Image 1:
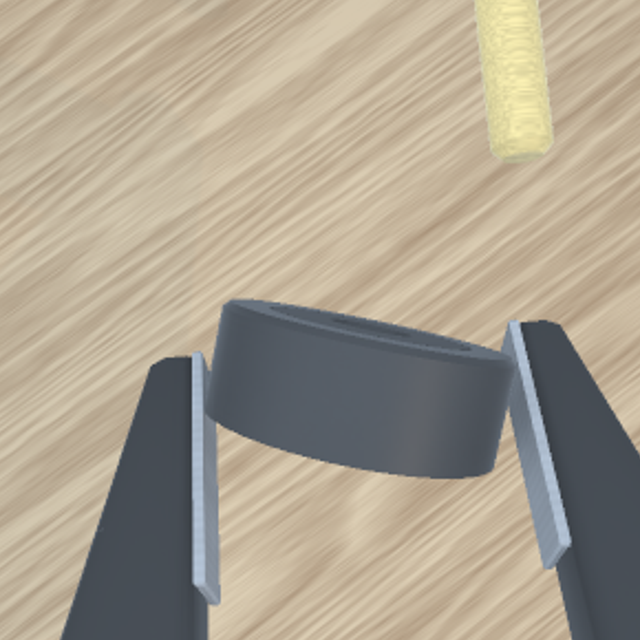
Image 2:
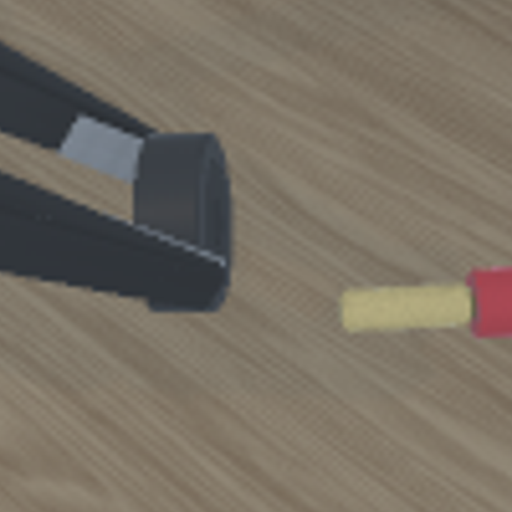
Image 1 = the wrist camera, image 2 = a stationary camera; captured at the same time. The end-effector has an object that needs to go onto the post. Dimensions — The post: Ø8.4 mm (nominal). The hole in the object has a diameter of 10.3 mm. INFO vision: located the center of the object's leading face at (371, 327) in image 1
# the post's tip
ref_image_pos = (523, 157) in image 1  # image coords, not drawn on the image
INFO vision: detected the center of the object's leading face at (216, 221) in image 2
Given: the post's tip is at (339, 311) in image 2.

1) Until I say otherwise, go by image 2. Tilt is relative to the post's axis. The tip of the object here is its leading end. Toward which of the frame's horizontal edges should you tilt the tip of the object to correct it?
Toward the top edge
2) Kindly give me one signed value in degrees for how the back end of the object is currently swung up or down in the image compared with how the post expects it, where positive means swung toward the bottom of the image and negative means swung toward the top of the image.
-2°
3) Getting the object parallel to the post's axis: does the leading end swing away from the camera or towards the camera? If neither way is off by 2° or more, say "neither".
Away
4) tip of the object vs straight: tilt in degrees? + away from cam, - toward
-19°
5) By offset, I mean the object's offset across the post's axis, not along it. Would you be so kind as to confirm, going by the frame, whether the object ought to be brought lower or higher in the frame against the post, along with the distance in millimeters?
Lower, 19.2 mm
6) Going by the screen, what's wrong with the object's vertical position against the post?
It's high
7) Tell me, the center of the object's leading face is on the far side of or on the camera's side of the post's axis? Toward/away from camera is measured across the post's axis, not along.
Far side
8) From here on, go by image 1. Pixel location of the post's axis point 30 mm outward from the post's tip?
(547, 379)
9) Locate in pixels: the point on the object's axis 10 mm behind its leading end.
(354, 406)
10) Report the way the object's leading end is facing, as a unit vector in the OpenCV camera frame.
[0.20, -0.97, -0.10]
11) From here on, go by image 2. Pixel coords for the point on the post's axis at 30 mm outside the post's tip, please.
(189, 319)
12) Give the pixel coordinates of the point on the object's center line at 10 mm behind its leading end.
(168, 222)
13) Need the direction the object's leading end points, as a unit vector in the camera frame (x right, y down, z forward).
[0.97, -0.04, -0.25]
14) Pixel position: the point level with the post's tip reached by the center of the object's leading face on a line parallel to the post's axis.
(320, 216)
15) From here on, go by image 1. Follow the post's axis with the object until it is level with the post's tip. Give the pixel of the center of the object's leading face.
(353, 156)
